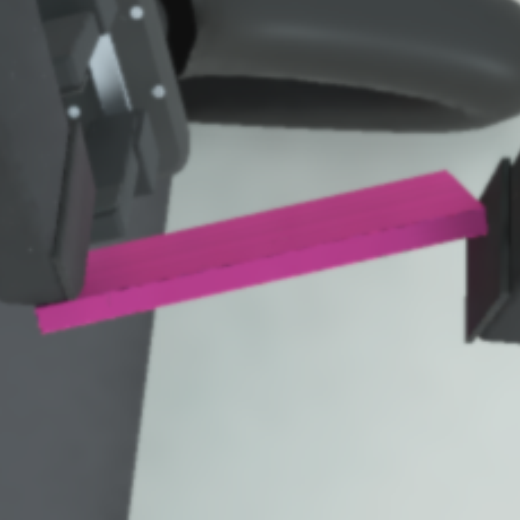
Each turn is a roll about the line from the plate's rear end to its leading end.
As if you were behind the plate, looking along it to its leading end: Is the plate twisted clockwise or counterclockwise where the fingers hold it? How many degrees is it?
Counterclockwise, 18°
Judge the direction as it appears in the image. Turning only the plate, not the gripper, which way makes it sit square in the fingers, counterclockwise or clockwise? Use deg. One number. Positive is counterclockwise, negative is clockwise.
-18
